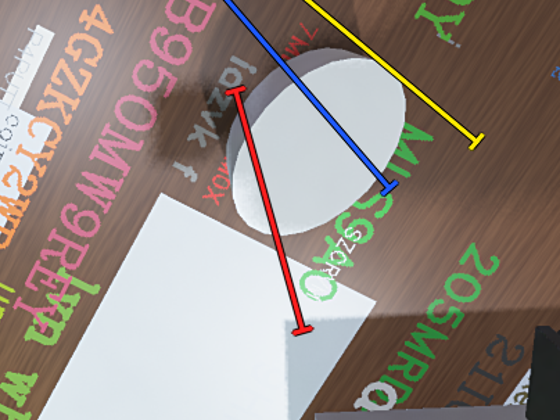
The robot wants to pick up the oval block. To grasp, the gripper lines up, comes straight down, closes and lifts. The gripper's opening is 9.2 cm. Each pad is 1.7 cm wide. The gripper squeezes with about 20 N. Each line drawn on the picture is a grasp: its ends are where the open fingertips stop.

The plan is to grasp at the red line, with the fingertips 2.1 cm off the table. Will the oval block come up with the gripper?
No.
